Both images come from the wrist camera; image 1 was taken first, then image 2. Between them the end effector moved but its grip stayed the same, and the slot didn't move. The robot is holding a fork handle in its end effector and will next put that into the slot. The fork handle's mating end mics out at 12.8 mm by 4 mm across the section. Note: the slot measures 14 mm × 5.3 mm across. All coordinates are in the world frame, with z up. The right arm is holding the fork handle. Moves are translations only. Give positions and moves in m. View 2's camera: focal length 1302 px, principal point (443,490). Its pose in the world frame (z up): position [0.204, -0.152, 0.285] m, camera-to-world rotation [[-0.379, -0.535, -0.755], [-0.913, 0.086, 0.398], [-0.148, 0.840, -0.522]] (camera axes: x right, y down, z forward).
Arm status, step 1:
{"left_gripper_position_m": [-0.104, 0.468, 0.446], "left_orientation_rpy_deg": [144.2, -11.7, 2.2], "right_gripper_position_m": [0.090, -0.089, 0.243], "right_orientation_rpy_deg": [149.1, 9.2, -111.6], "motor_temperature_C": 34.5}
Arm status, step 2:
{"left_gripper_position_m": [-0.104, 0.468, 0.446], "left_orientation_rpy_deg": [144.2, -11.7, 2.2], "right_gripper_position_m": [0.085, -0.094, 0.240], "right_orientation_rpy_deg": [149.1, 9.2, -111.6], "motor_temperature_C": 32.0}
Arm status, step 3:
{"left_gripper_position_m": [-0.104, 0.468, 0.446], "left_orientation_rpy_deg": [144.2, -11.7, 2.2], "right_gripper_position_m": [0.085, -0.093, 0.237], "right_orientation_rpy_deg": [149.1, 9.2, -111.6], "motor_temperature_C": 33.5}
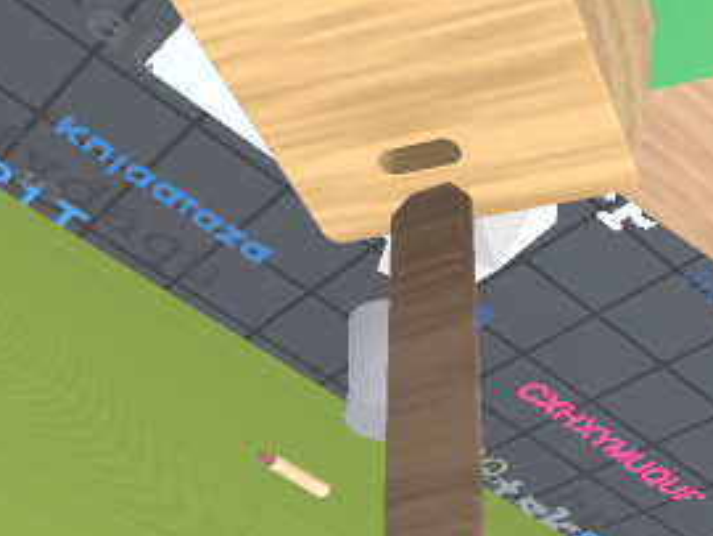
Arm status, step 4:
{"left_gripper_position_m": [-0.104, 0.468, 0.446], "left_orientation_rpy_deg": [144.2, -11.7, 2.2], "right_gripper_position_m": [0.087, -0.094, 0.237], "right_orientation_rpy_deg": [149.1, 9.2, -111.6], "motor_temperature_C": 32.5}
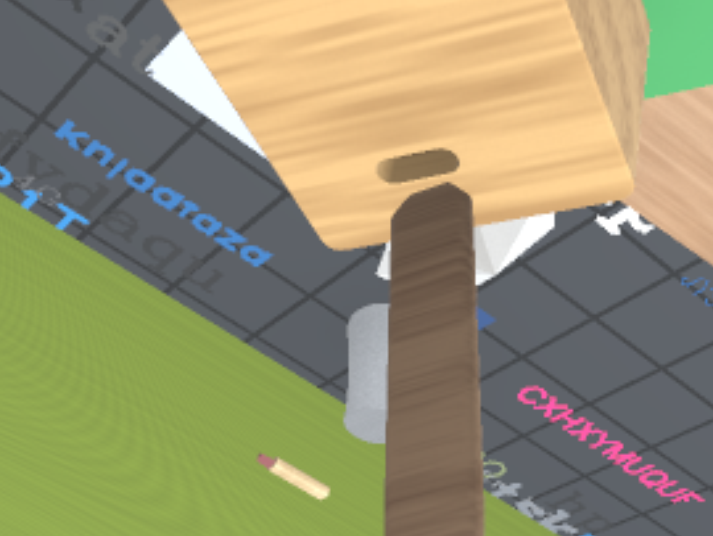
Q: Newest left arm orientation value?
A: [144.2, -11.7, 2.2]
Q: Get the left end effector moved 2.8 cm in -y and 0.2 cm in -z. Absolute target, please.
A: [-0.104, 0.440, 0.444]
